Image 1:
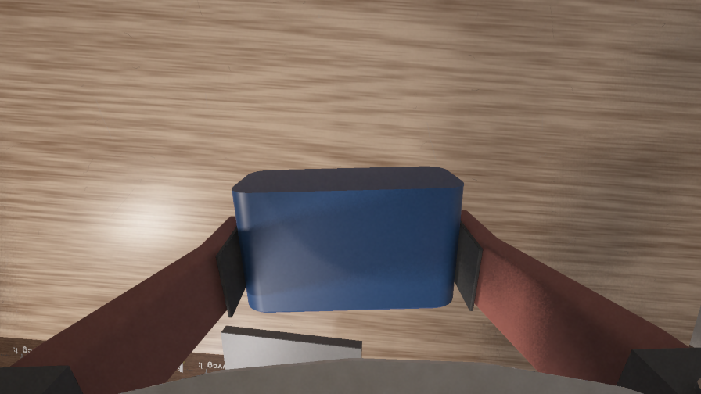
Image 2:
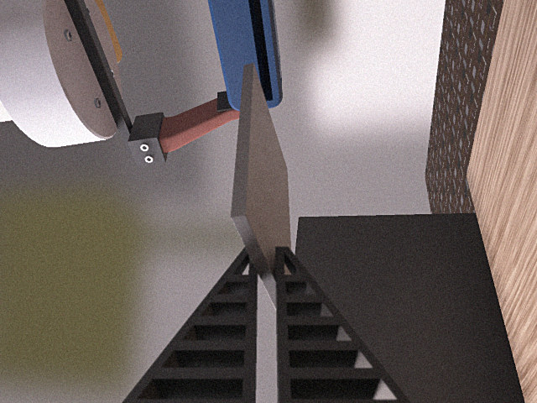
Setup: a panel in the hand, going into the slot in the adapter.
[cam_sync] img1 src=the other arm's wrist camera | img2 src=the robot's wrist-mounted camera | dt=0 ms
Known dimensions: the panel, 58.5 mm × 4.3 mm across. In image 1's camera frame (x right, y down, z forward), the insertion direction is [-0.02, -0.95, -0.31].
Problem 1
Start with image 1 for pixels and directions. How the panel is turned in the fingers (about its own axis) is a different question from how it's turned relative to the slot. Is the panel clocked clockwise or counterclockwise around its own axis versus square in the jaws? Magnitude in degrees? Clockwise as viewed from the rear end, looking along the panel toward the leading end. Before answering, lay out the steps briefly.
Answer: Across its leading end, its midline runs from (223, 328) to (361, 344)
Square in the fingers, that would run from (215, 342) to (361, 330)
So it's rolled about 16° counterclockwise
Answer: 16° counterclockwise
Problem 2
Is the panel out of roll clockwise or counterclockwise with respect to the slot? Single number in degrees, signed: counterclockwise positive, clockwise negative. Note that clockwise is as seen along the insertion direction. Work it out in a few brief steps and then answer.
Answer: Across its leading end, its midline runs from (223, 328) to (361, 344)
Matched to the slot, that would run from (218, 335) to (362, 336)
So it's rolled about 8° counterclockwise
Answer: 8
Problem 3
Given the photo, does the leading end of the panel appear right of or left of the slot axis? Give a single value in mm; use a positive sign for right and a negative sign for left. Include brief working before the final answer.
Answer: Leading end at (290, 336), slot at (352, 278)
Gap along the axis ≈ 26.8 mm
Pushed straight in, it lands at (285, 279)
Its miss has a component of 67.3 px left
Scale that way ≈ 2.64 px/mm
Offset = 67.3 / 2.64 = 25.5 mm
Answer: -25.5
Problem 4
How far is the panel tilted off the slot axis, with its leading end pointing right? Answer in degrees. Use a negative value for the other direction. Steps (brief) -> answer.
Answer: Leading end at (290, 336)
10 mm back along its center line: (291, 355)
If it were straight, that would be at (292, 355)
The difference has a component of 1.1 px left
At about 2.44 px/mm, that's 1.1 / 2.44 = 0.5 mm
Its rear end leans asin(0.5 / 10) = 3° that way, so its leading end points right
Answer: 3
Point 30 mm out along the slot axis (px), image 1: (353, 341)
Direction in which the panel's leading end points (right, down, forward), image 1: [0.02, -0.95, -0.30]
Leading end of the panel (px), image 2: (267, 121)
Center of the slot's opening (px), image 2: (260, 43)
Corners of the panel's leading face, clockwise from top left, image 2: (243, 64), (253, 62), (287, 168), (279, 170)
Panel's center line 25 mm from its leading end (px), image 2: (267, 155)
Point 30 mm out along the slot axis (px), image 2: (259, 71)
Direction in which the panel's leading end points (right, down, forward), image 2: [0.00, -0.70, 0.71]
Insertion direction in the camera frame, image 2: [0.00, -0.67, 0.74]
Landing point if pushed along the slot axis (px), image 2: (267, 93)
